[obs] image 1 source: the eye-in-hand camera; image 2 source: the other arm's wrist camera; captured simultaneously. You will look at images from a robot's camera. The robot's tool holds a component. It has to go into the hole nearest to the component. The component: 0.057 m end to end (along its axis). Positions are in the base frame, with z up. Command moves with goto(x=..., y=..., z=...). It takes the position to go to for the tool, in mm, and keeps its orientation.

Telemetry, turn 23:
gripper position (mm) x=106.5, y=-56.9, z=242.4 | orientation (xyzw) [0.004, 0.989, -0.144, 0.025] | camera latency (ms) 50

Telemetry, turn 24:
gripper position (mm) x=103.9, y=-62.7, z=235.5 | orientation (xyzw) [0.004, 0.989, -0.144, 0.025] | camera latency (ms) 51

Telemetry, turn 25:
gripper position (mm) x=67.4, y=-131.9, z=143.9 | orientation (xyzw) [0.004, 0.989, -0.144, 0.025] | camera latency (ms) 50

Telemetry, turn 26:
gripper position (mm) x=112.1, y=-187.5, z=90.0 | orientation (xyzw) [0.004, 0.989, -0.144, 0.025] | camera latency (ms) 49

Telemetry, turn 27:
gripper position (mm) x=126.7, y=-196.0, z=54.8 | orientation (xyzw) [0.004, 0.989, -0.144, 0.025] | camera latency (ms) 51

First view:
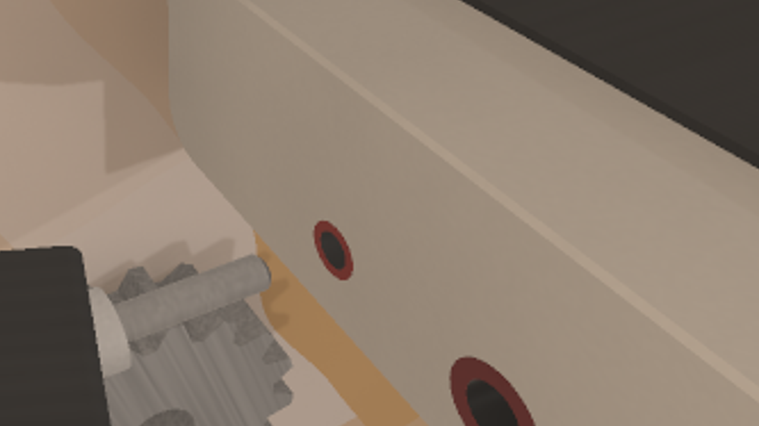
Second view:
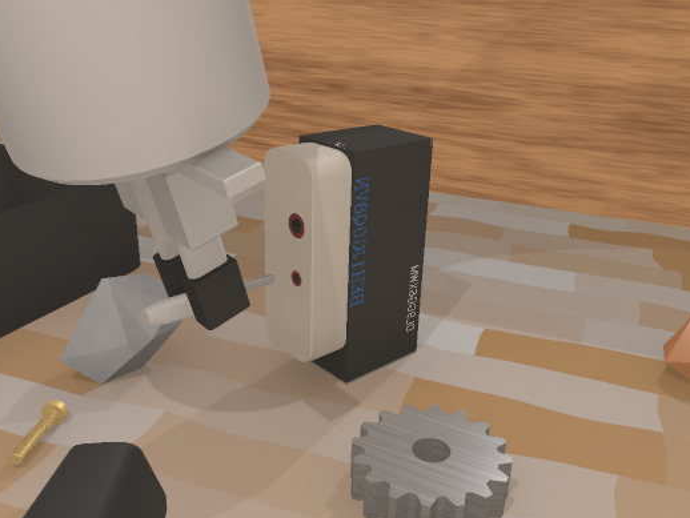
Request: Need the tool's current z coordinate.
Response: 54.8
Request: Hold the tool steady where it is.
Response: goto(x=126.7, y=-196.0, z=54.8)
